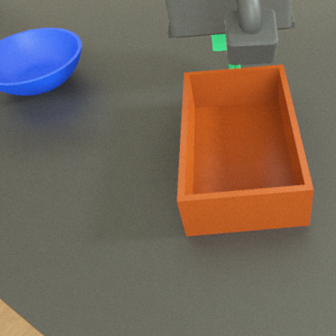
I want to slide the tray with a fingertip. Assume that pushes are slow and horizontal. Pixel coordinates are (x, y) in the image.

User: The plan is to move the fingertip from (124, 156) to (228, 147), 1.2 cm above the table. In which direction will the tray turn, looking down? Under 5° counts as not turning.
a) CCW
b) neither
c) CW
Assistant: b
